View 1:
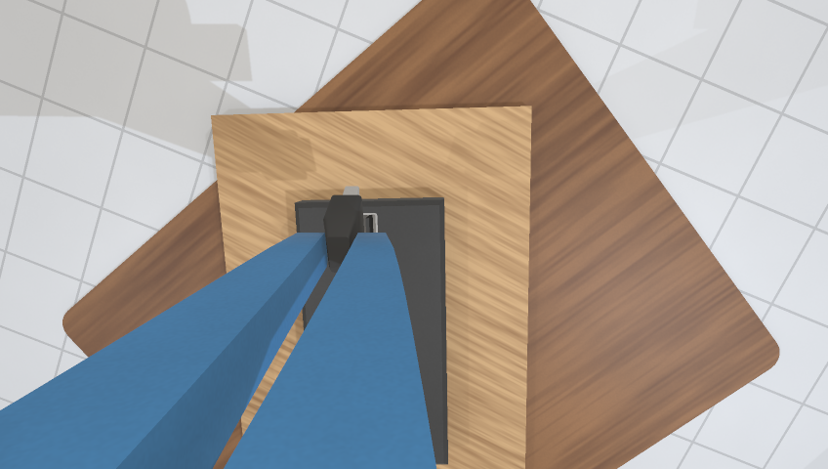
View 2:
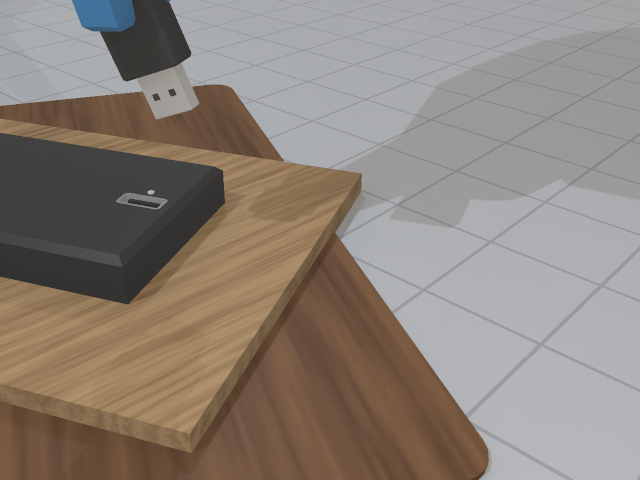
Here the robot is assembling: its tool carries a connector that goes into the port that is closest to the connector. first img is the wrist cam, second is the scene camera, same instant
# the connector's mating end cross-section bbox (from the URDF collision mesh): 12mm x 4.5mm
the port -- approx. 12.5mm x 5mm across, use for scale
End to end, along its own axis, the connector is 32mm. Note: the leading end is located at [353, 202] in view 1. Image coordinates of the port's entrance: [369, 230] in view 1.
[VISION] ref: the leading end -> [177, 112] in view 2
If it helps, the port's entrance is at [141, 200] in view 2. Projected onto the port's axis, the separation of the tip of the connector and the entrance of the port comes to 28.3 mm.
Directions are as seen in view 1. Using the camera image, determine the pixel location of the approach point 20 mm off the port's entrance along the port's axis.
[361, 239]

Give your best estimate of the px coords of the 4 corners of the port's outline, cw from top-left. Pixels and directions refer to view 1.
[362, 214], [375, 214], [376, 245], [364, 245]

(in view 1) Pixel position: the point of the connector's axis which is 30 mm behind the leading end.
[340, 251]

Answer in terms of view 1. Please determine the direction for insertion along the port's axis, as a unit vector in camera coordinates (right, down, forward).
[0.03, -0.18, 0.98]

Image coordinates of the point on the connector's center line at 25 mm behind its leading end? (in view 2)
[135, 19]

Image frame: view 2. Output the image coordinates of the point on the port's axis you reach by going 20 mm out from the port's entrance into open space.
[133, 135]

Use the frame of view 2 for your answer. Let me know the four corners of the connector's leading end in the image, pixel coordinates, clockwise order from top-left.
[155, 120], [164, 113], [200, 103], [192, 110]

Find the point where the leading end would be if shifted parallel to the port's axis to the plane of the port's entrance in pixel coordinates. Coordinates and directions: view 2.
[186, 207]

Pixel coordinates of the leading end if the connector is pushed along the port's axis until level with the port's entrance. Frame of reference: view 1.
[365, 195]

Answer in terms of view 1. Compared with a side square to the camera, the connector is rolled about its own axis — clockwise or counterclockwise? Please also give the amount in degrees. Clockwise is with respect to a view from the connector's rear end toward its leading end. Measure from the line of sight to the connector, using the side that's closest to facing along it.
Counterclockwise, 17.3°

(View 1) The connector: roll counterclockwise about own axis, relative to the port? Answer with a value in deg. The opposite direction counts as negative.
-1.8

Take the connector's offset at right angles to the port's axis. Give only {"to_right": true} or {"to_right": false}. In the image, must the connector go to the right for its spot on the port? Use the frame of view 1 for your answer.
{"to_right": true}

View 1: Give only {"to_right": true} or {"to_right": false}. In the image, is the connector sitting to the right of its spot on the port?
{"to_right": false}

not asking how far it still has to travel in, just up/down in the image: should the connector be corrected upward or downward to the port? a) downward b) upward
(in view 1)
a

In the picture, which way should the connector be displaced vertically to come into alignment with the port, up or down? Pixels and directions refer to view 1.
Down

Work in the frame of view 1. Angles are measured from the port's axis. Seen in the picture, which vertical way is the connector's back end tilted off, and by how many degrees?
Down, 21.4°

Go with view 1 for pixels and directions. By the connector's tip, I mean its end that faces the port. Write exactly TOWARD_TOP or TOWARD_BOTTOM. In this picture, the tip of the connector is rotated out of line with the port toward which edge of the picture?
TOWARD_TOP

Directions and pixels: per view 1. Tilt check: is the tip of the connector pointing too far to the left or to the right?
left
